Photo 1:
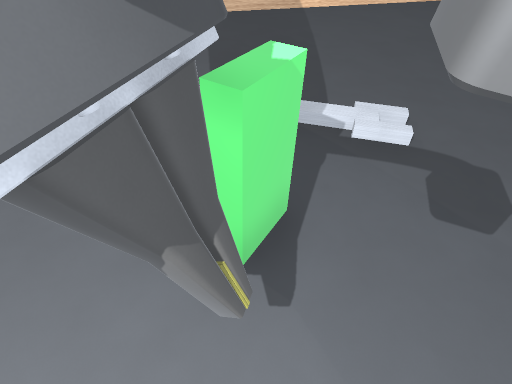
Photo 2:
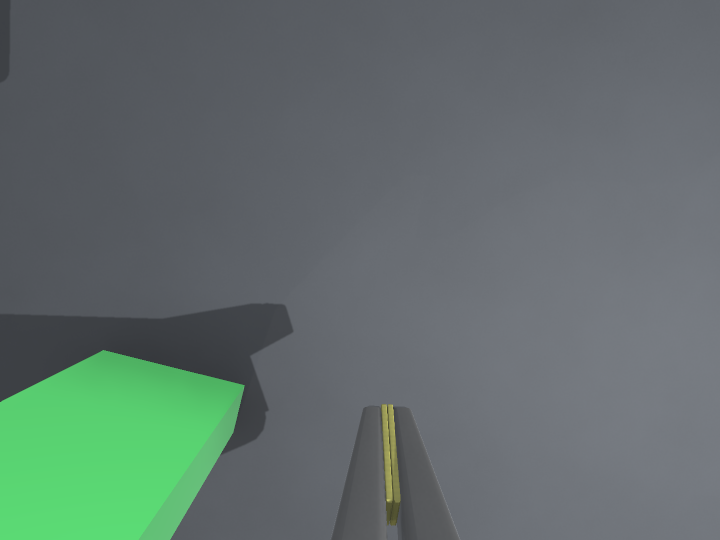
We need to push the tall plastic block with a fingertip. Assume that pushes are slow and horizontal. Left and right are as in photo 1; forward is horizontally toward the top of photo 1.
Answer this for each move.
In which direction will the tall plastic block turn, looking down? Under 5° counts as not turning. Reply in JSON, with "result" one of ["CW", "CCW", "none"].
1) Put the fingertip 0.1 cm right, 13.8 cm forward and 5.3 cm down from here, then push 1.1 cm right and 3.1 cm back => {"result": "CW"}
